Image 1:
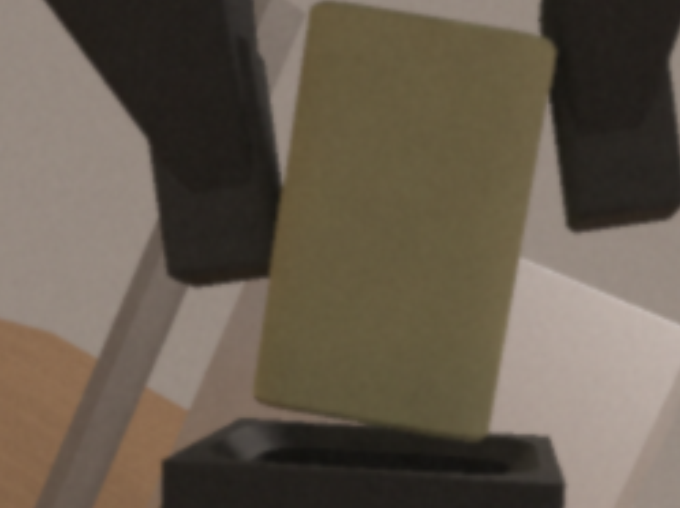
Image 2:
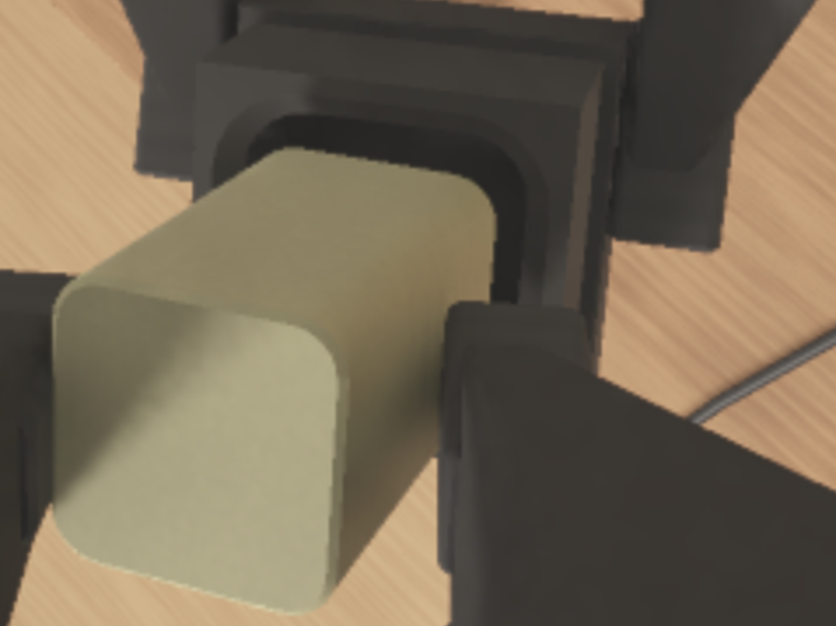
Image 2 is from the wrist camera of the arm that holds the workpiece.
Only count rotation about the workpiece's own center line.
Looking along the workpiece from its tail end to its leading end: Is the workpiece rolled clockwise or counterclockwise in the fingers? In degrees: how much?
clockwise, 1°
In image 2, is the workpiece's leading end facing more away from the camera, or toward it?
away
